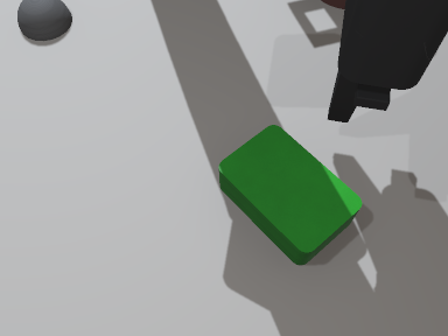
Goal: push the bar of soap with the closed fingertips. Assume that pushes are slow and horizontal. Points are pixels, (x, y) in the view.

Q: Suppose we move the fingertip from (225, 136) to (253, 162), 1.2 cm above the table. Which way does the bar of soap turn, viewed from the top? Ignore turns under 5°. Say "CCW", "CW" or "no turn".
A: no turn
